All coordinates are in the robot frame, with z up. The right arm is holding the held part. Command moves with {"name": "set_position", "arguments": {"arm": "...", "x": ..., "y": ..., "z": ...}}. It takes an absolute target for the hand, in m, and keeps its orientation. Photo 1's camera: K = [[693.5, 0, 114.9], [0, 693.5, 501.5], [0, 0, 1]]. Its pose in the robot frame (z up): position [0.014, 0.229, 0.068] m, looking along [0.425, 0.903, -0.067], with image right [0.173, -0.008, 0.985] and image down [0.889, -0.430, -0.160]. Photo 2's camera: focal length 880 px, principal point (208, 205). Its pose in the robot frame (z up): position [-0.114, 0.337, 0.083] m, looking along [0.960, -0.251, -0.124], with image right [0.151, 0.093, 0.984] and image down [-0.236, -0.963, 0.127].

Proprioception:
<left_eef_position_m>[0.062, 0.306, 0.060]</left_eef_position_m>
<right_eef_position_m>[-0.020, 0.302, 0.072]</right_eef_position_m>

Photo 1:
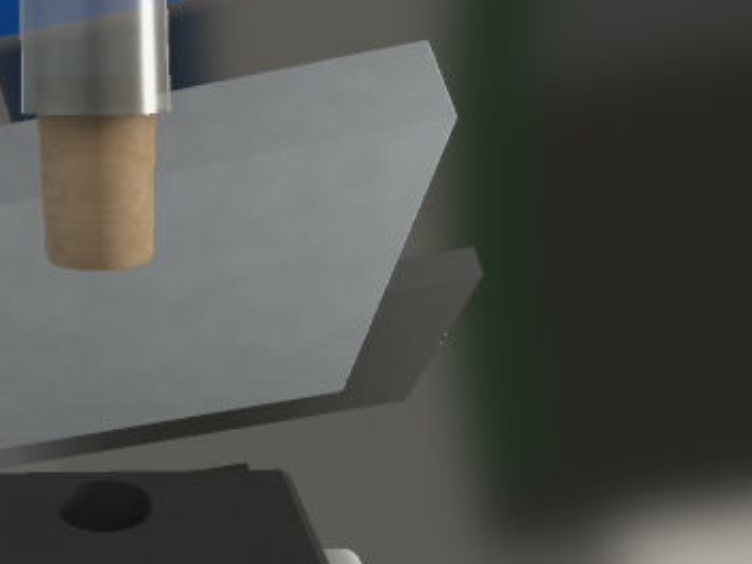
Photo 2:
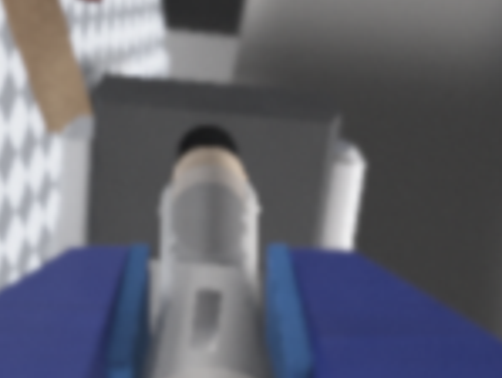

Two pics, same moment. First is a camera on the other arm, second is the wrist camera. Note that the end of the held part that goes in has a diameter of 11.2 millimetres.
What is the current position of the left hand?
[0.062, 0.306, 0.060]
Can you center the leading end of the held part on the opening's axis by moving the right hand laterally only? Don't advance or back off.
{"name": "set_position", "arguments": {"arm": "right", "x": -0.020, "y": 0.298, "z": 0.072}}
